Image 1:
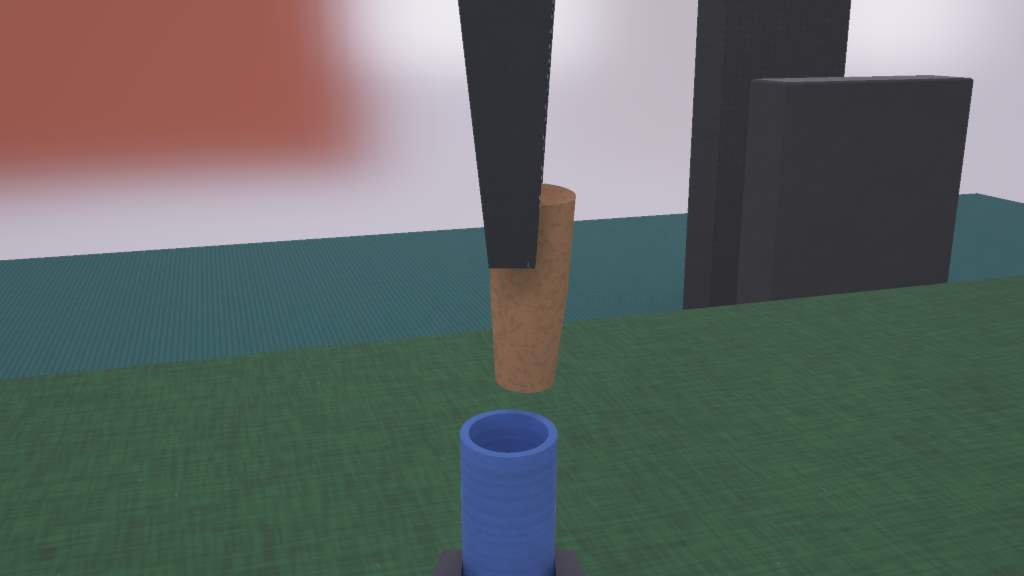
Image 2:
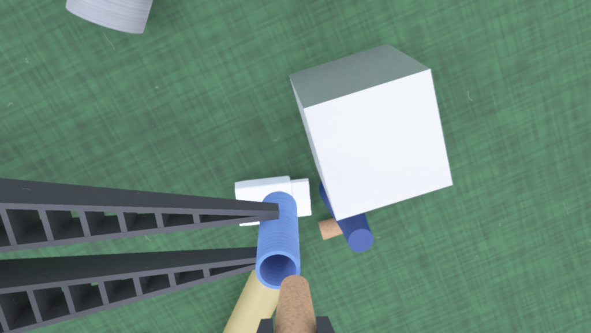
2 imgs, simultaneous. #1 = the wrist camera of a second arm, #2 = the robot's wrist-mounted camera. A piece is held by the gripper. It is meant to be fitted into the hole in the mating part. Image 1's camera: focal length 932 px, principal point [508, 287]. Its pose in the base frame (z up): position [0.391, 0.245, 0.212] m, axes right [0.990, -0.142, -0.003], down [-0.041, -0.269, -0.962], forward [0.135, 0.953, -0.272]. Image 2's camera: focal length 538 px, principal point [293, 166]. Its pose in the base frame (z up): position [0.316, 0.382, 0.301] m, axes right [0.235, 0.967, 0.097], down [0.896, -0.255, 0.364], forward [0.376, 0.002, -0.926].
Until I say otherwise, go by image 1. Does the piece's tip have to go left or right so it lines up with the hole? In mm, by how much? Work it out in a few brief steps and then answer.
Tip at [524, 379], hole at [508, 432]
Gap along the axis ≈ 6.2 mm
Pushed straight in, it lands at [524, 416]
Its miss has a component of 15.8 px right
Scale that way ≈ 6.69 px/mm
Offset = 15.8 / 6.69 = 2.4 mm
Final answer: Left, 2.4 mm
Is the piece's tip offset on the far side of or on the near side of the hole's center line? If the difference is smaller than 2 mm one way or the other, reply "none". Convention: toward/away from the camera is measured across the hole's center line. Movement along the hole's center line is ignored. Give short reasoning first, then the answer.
Image 1: tip at [524, 379], hole at [508, 432]
Image 2: tip at [294, 286], hole at [278, 270]
Let g be the gap along the axis, d the offset away from image 1's camera, and s the offset to the right in image 1
s ≈ 2.4 mm
In image 1 it looks 7.8 mm out along the axis: 0.87 g + 0.49 d = 7.8
In image 2 it looks 5.2 mm across the axis (right is positive): 0.99 d + 0.11 s = 5.2
Solving: g = 6.2 mm, d = 5.0 mm
Final answer: Far side
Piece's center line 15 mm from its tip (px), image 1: [529, 285]
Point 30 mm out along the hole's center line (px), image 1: [508, 236]
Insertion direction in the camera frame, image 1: [0.00, 0.94, 0.35]
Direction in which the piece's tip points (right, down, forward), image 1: [-0.04, 0.93, 0.36]
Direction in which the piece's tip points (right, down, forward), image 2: [-0.01, -0.41, 0.91]
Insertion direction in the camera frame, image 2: [-0.02, -0.38, 0.93]
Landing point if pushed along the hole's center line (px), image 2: [294, 275]
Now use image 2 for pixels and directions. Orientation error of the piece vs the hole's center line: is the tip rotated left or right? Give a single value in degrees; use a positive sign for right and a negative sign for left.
1
